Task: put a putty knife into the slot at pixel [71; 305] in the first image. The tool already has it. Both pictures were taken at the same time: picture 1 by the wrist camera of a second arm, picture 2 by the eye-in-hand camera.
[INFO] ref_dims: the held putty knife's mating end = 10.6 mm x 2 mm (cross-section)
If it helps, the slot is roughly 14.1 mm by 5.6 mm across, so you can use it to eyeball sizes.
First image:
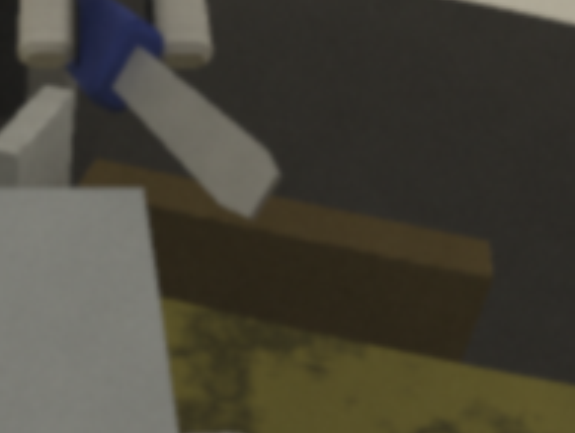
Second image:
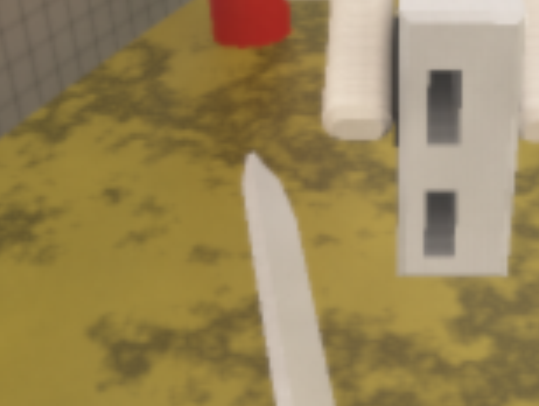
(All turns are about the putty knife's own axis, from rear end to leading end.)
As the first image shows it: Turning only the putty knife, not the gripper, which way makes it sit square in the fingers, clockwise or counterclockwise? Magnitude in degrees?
Counterclockwise, 31 degrees
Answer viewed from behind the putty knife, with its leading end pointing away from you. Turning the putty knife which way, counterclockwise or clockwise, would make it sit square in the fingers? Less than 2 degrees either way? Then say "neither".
Clockwise
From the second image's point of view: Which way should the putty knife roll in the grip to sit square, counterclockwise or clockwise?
Clockwise
